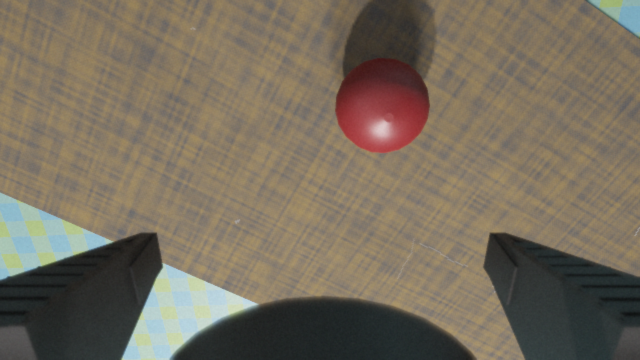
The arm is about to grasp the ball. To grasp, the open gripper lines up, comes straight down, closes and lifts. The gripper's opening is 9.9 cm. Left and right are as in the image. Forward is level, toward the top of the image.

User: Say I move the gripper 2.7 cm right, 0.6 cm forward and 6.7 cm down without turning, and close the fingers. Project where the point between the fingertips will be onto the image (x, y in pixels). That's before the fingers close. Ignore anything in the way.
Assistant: (381, 157)

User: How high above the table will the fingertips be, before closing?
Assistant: 3.1 cm

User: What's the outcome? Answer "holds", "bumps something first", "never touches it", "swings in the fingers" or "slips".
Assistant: slips

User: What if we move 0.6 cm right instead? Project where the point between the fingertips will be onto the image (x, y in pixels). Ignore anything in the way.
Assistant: (343, 250)
